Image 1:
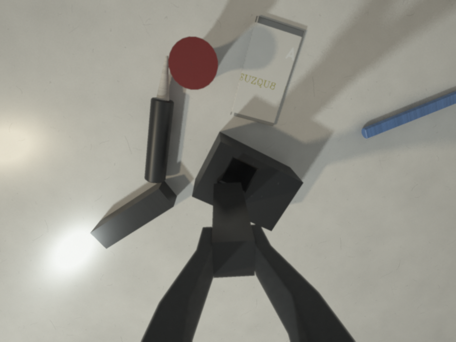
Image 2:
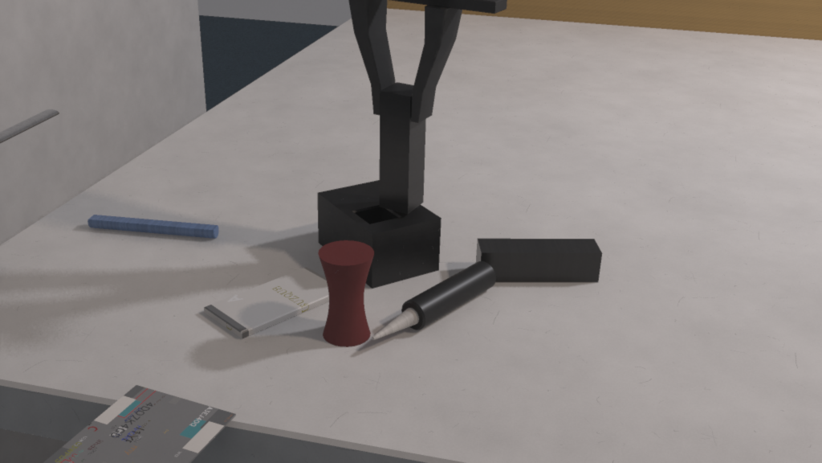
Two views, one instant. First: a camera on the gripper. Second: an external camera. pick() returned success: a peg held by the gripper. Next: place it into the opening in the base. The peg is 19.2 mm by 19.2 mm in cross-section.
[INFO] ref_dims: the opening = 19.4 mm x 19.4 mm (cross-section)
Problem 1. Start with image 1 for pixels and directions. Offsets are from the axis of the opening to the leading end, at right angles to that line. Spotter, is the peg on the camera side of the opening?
No

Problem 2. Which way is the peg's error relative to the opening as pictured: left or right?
Left

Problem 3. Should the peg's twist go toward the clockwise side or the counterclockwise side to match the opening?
clockwise

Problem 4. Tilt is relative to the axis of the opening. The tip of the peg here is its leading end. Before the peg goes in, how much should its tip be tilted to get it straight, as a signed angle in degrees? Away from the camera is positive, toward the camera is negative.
-2°

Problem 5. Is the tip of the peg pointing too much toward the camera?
No
